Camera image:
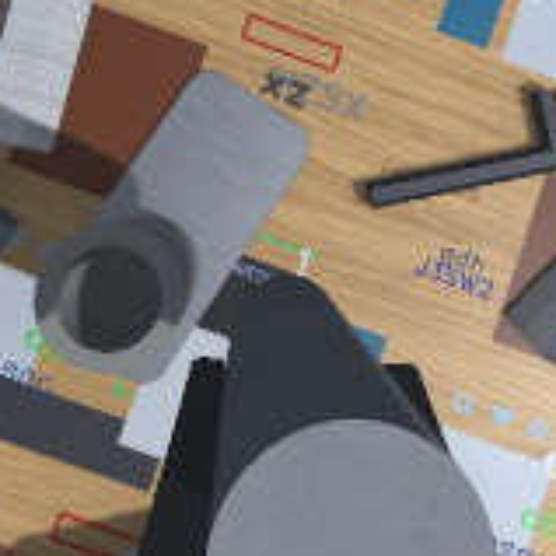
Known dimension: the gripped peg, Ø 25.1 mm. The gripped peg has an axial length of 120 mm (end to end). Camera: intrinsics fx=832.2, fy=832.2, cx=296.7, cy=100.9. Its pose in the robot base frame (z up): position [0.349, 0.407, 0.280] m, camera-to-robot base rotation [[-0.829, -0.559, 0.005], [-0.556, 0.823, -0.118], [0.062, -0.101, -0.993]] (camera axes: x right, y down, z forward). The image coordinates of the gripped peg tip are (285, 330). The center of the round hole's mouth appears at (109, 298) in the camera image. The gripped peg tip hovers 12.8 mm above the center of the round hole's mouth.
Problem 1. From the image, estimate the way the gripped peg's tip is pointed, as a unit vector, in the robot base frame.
[0.00, 0.00, -1.00]
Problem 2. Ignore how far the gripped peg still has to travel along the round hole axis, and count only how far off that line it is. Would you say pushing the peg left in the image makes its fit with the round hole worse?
No
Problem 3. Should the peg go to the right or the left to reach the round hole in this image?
The left
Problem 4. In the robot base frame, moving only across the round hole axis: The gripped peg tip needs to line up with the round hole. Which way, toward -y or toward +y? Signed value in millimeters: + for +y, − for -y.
18.6
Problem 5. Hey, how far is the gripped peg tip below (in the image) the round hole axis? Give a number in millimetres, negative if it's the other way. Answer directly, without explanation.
5.7
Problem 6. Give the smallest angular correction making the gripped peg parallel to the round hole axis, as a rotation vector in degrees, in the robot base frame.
[0, 0, 0]
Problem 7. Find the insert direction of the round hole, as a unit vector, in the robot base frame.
[0.00, 0.00, -1.00]
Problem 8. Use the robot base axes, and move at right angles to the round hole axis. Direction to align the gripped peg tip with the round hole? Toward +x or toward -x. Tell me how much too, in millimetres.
37.9 mm +x
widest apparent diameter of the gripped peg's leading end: 112 px
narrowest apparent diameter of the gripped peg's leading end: 109 px
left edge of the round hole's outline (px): (55, 299)
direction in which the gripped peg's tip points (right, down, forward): [-0.06, 0.10, 0.99]
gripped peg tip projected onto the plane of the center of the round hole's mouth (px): (283, 321)
